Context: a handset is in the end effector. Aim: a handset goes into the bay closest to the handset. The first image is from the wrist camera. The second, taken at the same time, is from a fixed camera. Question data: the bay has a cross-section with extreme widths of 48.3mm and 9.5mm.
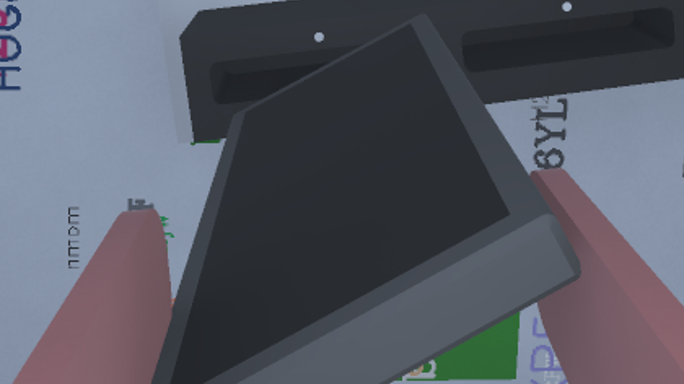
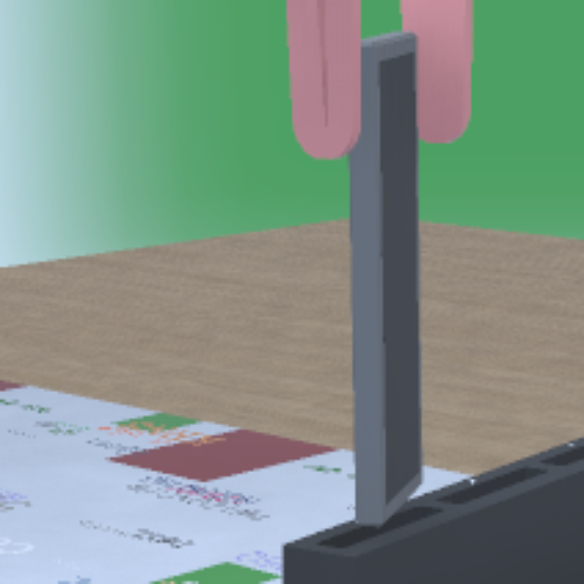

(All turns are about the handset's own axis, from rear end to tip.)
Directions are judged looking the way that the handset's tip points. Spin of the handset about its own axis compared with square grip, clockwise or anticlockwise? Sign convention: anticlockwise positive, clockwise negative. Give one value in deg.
24
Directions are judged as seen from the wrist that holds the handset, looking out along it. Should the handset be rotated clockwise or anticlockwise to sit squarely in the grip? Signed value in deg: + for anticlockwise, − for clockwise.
-24
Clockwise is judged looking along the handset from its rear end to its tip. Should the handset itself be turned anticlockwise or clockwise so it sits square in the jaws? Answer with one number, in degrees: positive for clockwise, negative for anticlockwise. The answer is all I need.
24
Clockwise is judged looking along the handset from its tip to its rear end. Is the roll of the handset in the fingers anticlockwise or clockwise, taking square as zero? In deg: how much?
24° clockwise
